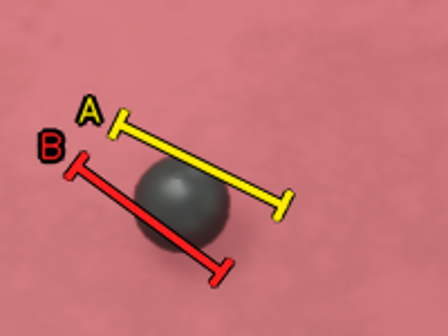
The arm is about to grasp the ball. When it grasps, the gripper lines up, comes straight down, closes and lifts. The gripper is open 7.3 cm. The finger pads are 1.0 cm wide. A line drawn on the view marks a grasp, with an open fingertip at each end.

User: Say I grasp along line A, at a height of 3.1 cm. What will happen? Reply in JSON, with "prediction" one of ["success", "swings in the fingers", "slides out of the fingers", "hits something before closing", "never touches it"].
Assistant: {"prediction": "slides out of the fingers"}
